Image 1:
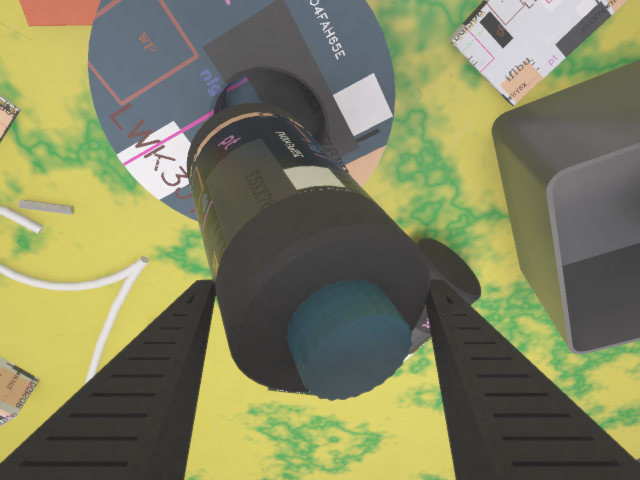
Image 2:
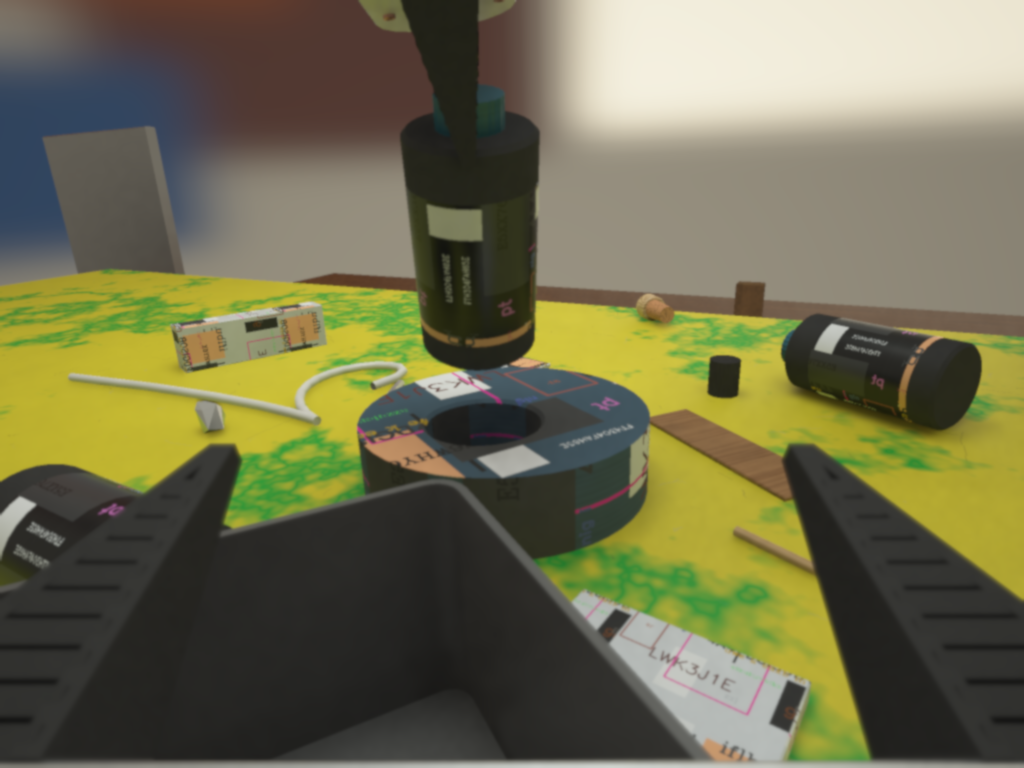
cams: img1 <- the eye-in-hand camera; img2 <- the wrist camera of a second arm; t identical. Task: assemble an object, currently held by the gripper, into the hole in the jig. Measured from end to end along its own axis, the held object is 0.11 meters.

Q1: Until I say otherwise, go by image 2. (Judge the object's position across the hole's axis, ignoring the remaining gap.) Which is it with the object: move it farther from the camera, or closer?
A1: Move it closer to the camera, 3.5 mm.

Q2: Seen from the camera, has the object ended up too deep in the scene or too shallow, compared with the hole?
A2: Too deep

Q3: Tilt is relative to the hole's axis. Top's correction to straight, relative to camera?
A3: 20° away from the camera.

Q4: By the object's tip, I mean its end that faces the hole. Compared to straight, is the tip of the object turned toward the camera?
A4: No
